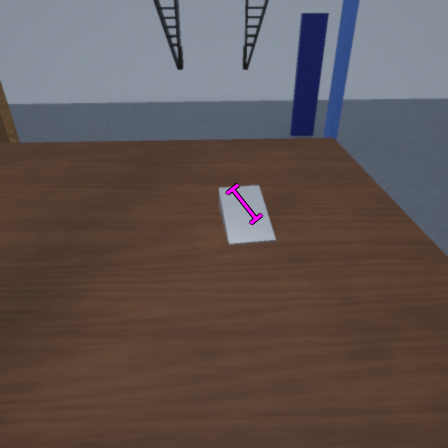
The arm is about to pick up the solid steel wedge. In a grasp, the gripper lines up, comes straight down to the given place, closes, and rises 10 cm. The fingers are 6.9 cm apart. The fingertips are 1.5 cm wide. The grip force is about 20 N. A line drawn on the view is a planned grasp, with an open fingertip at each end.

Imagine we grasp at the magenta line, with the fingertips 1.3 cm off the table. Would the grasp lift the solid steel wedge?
No.
